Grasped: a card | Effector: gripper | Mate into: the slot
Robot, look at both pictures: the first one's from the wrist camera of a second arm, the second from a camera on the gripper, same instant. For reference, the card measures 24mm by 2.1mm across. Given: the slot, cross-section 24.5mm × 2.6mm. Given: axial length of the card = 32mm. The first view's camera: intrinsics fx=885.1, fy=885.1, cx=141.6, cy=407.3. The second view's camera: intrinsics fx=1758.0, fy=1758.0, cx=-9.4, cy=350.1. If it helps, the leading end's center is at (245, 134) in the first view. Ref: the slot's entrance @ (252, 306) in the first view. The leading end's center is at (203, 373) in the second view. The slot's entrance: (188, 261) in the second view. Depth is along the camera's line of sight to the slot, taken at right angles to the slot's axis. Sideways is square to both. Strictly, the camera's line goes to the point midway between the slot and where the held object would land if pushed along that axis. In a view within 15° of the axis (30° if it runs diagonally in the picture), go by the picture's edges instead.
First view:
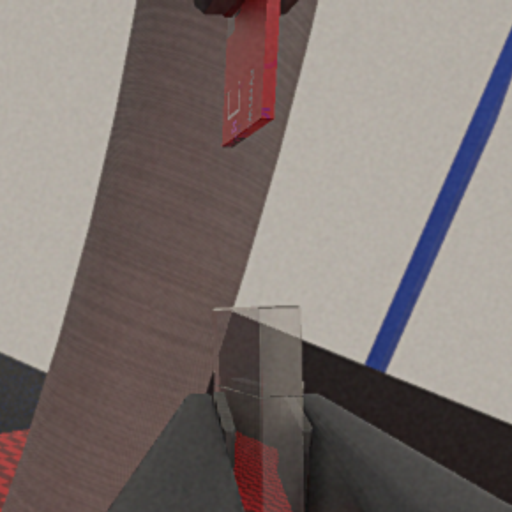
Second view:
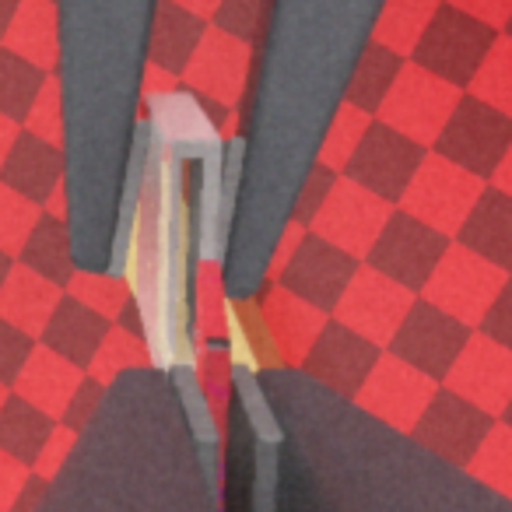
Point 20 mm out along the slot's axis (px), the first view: (250, 185)
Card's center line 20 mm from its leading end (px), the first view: (251, 12)
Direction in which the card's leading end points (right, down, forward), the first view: [-0.04, 0.99, 0.10]
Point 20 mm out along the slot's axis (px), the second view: (205, 304)
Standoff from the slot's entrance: 29.1 mm
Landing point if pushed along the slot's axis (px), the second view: (179, 301)
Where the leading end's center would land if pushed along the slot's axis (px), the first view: (249, 306)

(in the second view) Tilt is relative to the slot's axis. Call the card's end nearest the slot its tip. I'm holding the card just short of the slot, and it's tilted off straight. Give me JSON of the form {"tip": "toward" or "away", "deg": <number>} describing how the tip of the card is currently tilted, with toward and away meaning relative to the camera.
{"tip": "away", "deg": 2}

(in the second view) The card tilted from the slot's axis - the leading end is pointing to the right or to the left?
Right

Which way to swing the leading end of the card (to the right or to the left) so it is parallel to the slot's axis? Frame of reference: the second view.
Left

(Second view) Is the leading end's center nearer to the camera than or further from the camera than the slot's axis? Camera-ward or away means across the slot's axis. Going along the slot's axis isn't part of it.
Further

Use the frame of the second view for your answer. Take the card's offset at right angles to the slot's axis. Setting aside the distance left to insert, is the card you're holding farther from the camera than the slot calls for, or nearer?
Farther

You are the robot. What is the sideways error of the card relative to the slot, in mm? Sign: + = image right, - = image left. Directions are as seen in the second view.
-2.7 mm

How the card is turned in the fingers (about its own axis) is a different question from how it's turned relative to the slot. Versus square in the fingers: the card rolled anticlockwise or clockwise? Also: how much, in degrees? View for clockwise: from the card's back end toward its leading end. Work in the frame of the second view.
0 deg

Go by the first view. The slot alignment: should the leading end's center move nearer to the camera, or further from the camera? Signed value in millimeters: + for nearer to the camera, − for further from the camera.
5.0

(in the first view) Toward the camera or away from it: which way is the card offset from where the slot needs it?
Away
